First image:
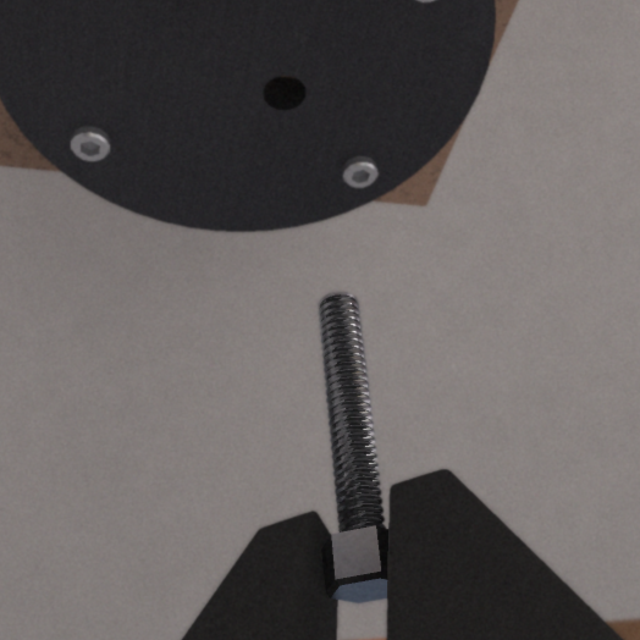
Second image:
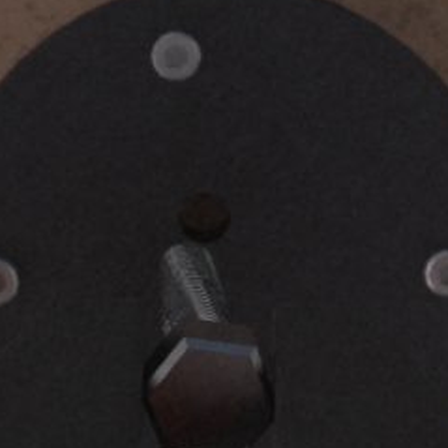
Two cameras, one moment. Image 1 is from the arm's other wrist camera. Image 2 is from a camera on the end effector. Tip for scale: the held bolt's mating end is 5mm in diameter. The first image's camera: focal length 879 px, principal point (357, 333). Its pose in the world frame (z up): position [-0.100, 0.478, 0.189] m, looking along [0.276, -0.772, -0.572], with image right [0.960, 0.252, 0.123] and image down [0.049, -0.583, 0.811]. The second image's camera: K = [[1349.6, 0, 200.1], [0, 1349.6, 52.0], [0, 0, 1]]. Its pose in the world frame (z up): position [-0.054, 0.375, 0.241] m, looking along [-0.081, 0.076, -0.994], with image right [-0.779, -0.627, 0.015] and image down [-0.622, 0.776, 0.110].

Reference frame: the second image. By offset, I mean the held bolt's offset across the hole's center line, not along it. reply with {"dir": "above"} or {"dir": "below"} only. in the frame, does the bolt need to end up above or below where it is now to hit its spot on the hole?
{"dir": "below"}
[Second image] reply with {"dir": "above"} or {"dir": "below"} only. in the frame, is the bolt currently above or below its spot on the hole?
{"dir": "above"}
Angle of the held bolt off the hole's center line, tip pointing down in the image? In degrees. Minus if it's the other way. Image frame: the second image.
1
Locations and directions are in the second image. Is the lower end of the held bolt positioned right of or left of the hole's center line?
left
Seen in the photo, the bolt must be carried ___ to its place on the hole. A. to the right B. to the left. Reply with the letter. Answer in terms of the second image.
A
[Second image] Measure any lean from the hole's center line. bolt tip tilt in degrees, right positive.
-2
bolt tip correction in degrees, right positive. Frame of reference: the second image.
2
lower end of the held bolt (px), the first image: (338, 302)
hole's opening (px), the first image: (284, 93)
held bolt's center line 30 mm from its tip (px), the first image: (364, 546)
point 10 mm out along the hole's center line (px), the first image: (290, 142)
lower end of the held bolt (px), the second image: (186, 269)
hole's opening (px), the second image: (204, 217)
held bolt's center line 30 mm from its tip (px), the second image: (206, 381)
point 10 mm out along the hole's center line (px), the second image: (206, 239)
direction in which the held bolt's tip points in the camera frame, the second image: [-0.05, -0.08, 1.00]
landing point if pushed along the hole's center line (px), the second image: (185, 185)
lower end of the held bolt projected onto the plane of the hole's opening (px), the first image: (310, 105)
